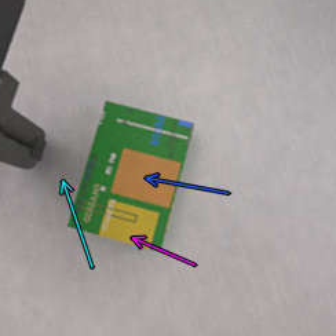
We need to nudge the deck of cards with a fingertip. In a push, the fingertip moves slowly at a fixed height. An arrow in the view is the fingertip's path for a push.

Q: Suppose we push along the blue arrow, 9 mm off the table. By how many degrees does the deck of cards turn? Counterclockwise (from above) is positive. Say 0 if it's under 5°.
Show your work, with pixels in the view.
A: The push goes from [228, 193] to [146, 178].
In the view, it goes mostly left.
The center of mass is at [133, 175].
The push's line passes through the center of mass.
Pushing left, through the center of mass, slides it with almost no turn.
Answer: 0
